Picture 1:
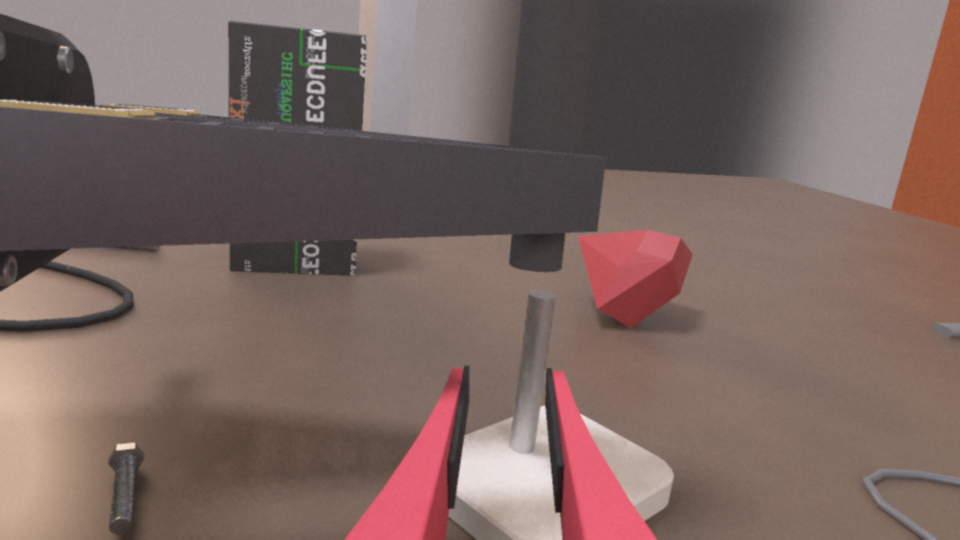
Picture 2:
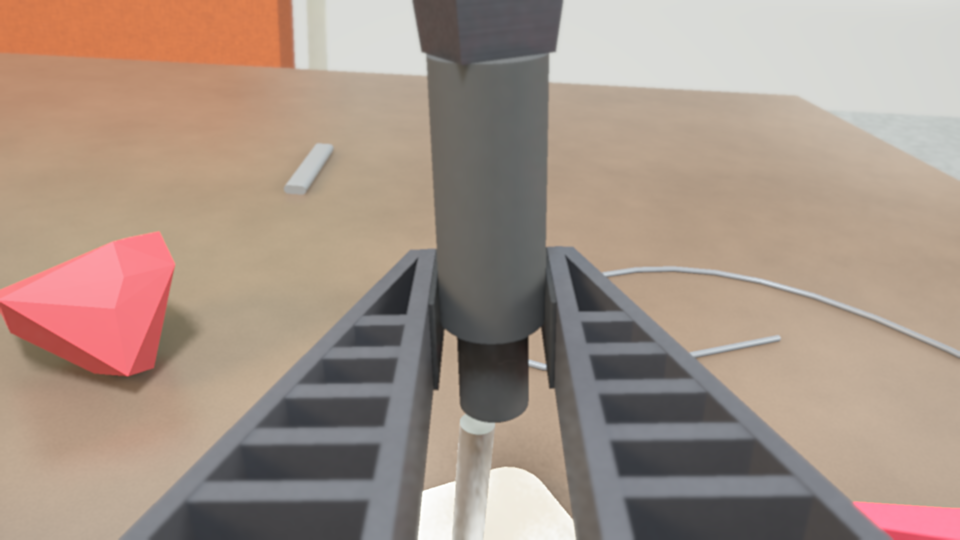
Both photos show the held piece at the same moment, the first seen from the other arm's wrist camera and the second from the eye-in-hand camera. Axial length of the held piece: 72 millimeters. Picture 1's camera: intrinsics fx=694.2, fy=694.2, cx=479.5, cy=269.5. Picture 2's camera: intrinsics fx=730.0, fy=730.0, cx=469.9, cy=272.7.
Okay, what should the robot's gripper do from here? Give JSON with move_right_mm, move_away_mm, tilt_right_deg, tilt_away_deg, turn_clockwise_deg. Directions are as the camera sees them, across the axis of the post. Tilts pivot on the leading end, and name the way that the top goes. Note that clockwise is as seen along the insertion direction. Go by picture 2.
{"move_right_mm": -2.5, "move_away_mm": 3.2, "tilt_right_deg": 5, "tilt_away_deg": 0, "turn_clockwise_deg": 0}
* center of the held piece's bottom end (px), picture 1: (535, 266)
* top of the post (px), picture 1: (542, 294)
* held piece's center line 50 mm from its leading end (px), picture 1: (559, 25)
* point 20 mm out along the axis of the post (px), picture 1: (553, 206)
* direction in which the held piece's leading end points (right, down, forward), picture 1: [-0.08, 0.98, 0.20]
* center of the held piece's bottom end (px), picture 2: (494, 402)
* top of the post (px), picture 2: (477, 422)
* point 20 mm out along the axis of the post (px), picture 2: (485, 324)
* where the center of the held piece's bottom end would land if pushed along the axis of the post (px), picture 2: (490, 436)
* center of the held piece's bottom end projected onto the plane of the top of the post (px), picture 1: (531, 297)

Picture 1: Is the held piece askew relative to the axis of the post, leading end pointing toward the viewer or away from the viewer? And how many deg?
toward, 5°

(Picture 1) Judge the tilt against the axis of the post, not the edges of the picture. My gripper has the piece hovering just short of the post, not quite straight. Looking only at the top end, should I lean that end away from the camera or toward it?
Toward the camera.
